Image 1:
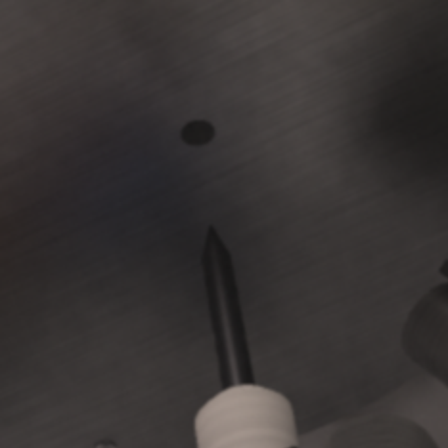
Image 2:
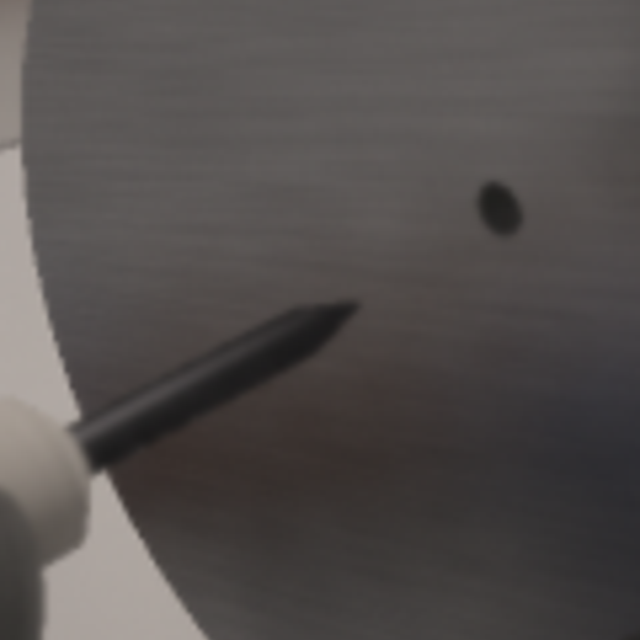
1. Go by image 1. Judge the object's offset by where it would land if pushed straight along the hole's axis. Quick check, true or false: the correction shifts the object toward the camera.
True
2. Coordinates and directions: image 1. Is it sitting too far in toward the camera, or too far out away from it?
Too far out away from it
